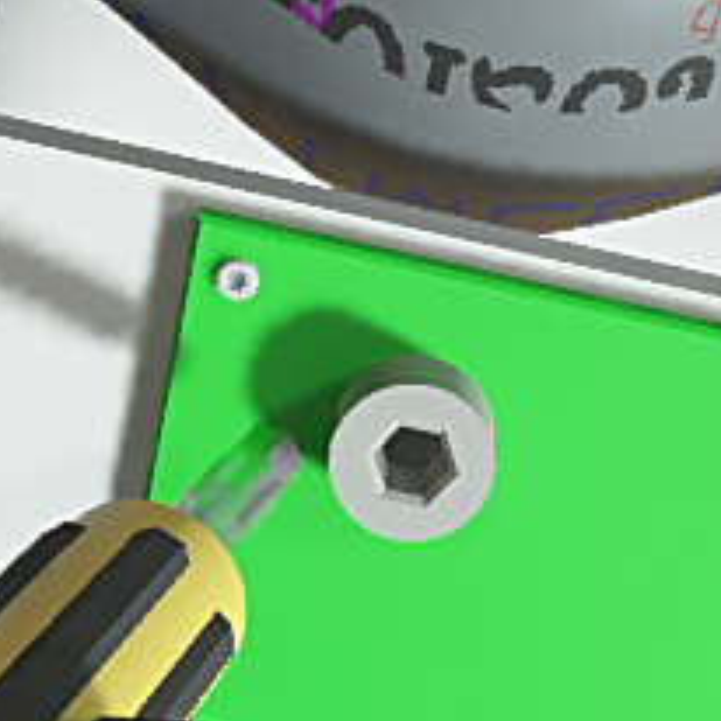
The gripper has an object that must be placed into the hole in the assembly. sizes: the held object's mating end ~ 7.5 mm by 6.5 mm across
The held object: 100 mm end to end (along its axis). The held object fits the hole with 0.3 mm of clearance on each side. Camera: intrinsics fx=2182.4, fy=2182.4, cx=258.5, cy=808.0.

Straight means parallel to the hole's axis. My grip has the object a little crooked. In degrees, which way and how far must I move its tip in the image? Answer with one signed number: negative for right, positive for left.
11°
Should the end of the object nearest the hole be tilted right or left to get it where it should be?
left
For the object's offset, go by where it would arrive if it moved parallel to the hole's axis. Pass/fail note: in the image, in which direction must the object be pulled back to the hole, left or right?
Right
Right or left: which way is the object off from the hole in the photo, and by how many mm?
Left, 14.8 mm
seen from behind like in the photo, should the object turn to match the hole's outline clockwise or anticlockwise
clockwise
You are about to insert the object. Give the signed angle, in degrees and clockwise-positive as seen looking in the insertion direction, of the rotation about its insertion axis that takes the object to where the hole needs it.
+6°
